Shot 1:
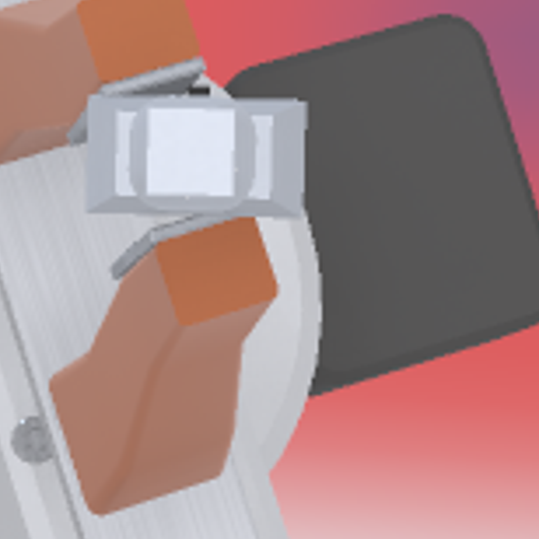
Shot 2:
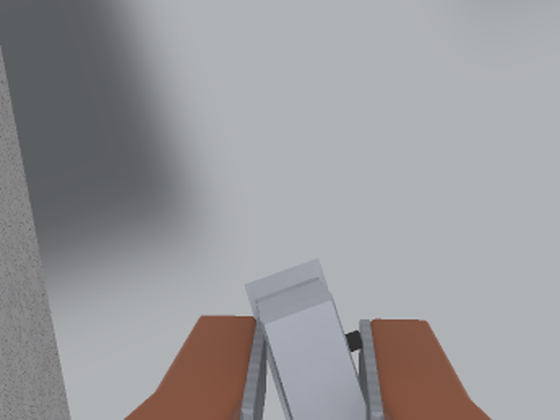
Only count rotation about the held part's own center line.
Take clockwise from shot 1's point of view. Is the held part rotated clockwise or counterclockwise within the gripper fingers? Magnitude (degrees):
Clockwise, 20°
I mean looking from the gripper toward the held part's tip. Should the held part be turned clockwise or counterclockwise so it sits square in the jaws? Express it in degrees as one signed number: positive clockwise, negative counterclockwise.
20
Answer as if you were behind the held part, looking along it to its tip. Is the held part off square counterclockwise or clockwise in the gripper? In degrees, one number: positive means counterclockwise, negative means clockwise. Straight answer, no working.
20
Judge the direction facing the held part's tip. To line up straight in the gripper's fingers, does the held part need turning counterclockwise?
Yes
